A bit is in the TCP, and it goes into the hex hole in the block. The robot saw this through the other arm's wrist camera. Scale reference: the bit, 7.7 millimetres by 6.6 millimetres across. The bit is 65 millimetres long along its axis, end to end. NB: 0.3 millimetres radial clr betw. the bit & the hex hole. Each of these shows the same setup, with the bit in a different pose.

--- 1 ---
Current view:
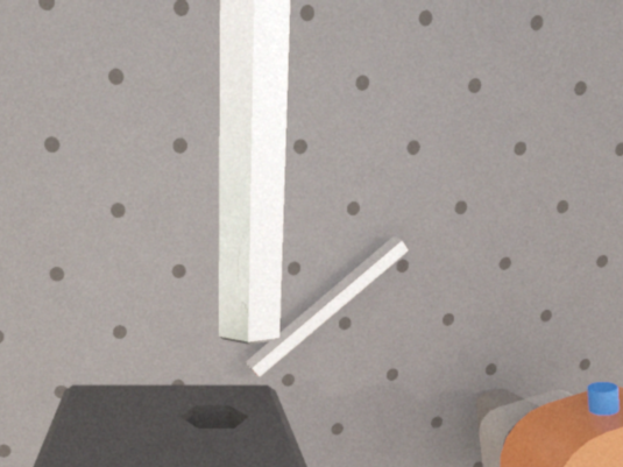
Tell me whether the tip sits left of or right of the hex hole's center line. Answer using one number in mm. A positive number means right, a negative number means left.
3.8
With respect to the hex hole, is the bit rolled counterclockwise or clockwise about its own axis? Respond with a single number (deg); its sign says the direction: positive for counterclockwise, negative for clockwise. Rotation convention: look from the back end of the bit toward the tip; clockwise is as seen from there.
23
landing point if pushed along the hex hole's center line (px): (246, 426)
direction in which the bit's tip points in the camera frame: [0.02, 0.96, 0.29]

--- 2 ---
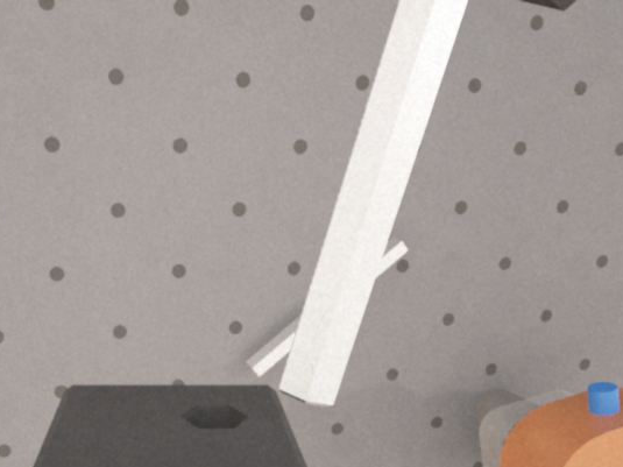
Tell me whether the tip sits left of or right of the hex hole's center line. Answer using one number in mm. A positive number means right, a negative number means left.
10.9
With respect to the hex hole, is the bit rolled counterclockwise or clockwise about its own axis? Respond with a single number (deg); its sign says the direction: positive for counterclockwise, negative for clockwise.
19
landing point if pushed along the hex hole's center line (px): (303, 412)
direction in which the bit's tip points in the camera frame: [-0.26, 0.94, 0.22]

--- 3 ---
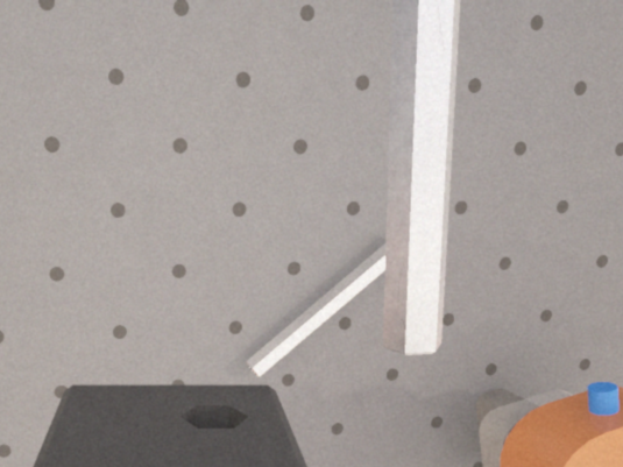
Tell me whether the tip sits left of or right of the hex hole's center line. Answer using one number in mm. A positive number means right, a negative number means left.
23.9
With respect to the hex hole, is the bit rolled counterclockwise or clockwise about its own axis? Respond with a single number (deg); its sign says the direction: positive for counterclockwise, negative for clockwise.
-1
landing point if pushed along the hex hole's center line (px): (407, 390)
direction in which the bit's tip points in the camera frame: [0.06, 0.95, 0.29]

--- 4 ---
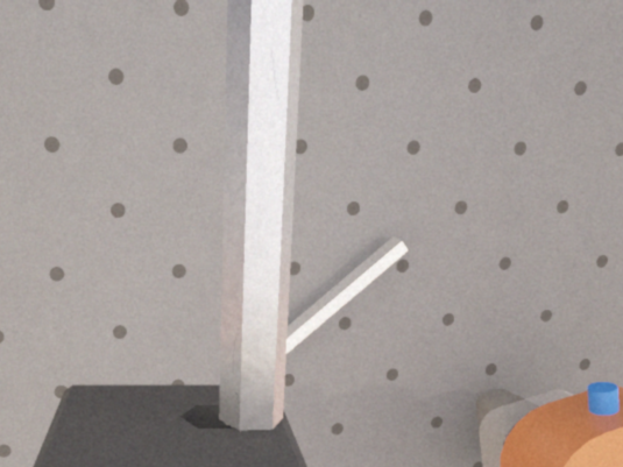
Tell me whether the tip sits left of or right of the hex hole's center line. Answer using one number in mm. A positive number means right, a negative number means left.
4.4
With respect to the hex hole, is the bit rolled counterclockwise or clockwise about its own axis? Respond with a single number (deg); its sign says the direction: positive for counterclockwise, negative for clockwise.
3
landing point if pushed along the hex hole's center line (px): (250, 423)
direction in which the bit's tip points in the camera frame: [0.00, 0.96, 0.29]

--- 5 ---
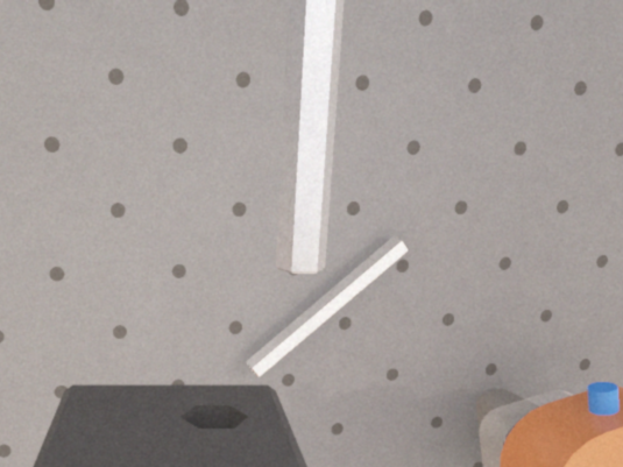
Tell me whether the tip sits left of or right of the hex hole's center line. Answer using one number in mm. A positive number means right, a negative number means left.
10.9
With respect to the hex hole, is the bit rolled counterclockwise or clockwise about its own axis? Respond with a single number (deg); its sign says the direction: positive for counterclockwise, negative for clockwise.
0
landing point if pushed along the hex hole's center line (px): (296, 348)
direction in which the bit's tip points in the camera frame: [0.00, 0.95, 0.32]

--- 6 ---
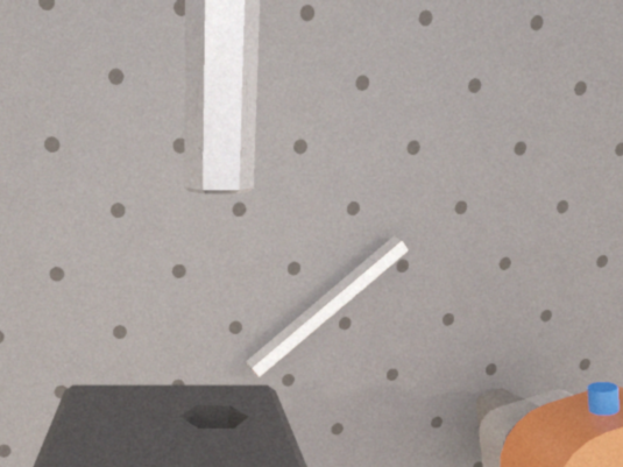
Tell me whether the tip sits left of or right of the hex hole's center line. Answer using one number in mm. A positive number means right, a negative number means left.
0.0
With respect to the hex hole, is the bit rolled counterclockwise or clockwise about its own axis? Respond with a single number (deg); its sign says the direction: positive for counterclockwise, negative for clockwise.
0
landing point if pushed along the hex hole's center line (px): (214, 416)
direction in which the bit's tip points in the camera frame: [0.00, 0.96, 0.29]

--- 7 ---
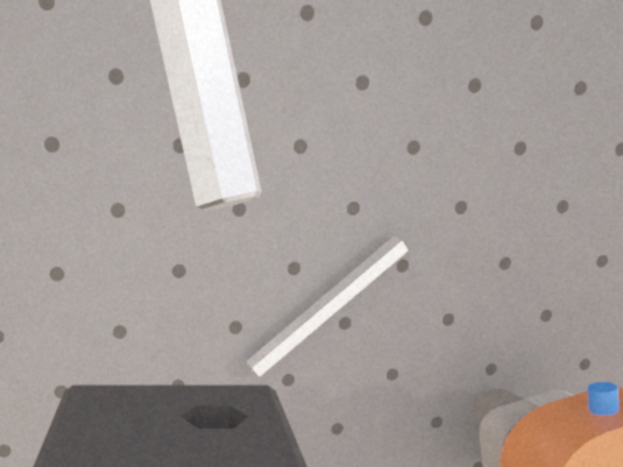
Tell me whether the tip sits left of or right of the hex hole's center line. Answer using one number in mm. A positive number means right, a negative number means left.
1.3
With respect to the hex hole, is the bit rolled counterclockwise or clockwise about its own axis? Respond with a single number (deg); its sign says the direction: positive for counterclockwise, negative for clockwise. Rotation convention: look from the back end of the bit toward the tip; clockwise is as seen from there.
15
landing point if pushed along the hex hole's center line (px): (224, 423)
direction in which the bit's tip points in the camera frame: [0.22, 0.97, 0.10]

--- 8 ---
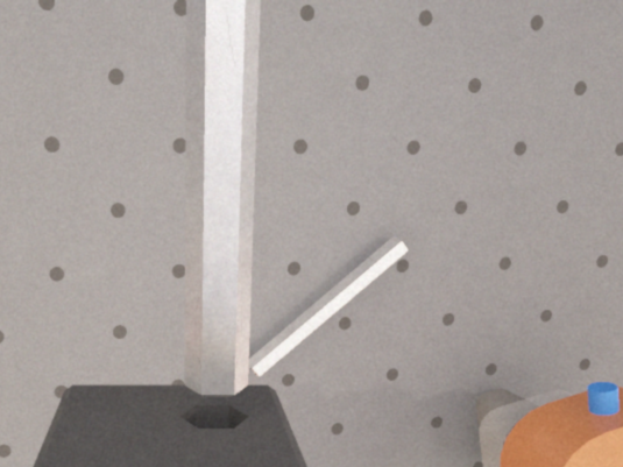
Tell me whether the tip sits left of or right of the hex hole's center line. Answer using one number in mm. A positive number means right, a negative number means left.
0.1
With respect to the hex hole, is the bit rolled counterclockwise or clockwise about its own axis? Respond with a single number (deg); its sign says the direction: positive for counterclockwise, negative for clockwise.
0
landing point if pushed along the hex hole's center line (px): (215, 416)
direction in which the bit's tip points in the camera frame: [0.00, 0.96, 0.29]
